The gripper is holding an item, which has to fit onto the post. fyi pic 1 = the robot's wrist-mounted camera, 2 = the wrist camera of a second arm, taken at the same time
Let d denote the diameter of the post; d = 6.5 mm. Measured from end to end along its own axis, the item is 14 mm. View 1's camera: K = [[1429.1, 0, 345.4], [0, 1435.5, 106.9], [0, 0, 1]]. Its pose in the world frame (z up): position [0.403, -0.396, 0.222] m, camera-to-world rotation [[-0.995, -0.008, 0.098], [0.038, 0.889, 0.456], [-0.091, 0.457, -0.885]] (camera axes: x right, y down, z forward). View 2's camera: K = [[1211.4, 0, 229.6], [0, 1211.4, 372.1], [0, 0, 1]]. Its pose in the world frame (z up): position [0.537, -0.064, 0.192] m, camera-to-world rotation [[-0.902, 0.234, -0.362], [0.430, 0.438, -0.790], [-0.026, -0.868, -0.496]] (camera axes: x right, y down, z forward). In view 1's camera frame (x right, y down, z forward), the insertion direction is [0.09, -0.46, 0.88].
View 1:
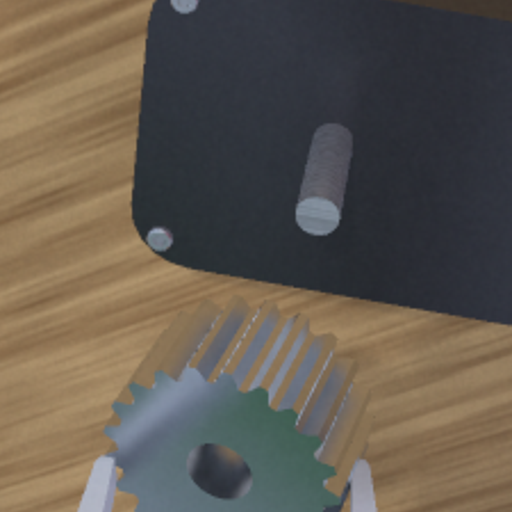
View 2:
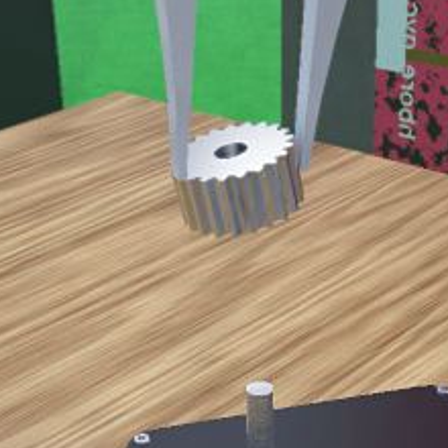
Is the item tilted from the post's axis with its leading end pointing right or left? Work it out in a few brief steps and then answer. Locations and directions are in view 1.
Leading end at (261, 394)
10 mm back along its center line: (231, 450)
If it were straight, that would be at (248, 452)
The difference has a component of 17.9 px left
At about 9.03 px/mm, that's 17.9 / 9.03 = 2.0 mm
Its back end leans asin(2.0 / 10) = 12° that way, so its leading end points right
Answer: Right
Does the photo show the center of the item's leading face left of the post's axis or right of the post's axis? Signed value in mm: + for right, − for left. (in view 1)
-2.2
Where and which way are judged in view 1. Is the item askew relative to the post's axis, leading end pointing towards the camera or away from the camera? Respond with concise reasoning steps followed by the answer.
Leading end at (261, 394)
10 mm back along its center line: (231, 450)
If it were straight, that would be at (248, 452)
The difference has a component of 2.9 px away from the camera
At about 6.96 px/mm, that's 2.9 / 6.96 = 0.4 mm
Its back end leans asin(0.4 / 10) = 2° that way, so its leading end points towards the camera
Answer: Towards
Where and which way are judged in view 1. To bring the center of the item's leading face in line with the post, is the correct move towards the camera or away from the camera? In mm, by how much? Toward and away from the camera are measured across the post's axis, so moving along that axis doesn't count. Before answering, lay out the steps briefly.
View 1: leading end at (261, 394), post at (317, 216)
View 2: leading end at (243, 206), post at (259, 388)
Let g be the gap along the axis, d the offset away from view 1's camera, and s the offset to the right in view 1
s ≈ -2.2 mm
In view 1 it looks 21.6 mm out along the axis: 0.53 g + 0.85 d + 0.01 s = 21.6
In view 2 it looks 40.5 mm out along the axis: 0.86 g - 0.49 d + 0.11 s = 40.5
Solving: g = 45.7 mm, d = -3.0 mm
Answer: Away, 3.0 mm
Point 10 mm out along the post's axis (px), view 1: (309, 253)
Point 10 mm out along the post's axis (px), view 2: (258, 351)
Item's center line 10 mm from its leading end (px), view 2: (234, 165)
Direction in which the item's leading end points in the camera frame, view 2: [0.21, 0.80, 0.56]
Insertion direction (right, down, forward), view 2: [0.03, 0.87, 0.50]
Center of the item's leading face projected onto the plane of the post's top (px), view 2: (247, 383)
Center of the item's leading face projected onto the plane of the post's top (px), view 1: (306, 195)
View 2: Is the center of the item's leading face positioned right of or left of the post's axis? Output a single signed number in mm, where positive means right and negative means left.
-2.8
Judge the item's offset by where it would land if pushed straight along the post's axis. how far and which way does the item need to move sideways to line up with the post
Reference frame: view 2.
2.8 mm right
